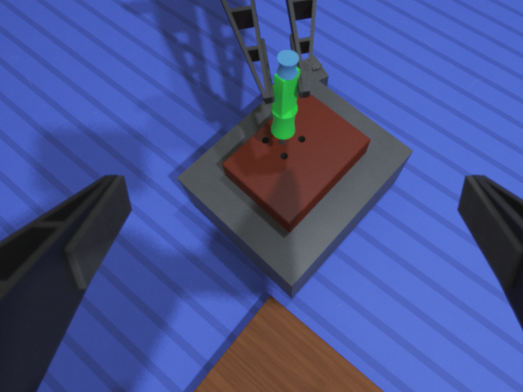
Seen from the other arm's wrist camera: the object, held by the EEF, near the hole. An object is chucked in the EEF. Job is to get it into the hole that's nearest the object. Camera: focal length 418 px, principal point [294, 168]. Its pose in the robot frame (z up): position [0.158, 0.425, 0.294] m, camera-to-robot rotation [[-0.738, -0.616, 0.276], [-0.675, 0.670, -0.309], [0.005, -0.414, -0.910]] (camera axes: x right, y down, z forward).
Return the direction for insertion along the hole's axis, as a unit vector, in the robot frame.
[0.00, 0.00, -1.00]
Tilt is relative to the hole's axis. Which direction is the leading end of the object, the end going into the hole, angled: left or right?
left
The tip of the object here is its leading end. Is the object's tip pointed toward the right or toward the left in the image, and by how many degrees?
Toward the left, 4°
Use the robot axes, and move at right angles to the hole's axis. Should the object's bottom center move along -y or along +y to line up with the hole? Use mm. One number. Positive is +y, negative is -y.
-2
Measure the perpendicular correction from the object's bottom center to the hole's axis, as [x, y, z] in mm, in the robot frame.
[0.9, -2.1, 0.0]
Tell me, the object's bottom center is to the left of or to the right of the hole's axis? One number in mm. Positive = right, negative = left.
-1
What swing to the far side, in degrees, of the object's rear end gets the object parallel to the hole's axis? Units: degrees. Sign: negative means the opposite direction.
-5
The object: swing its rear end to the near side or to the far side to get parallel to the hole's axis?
near side
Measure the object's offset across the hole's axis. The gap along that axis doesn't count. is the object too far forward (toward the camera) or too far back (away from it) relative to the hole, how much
too far forward, 2 mm
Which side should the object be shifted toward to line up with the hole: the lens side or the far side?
the far side
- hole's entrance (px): [284, 156]
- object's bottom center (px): [282, 141]
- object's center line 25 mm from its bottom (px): [283, 117]
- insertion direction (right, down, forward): [-0.01, 0.41, 0.91]
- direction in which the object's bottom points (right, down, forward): [-0.06, 0.49, 0.87]
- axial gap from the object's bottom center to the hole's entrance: 24 mm
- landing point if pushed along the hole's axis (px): [283, 158]
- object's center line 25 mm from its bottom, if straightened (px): [281, 120]
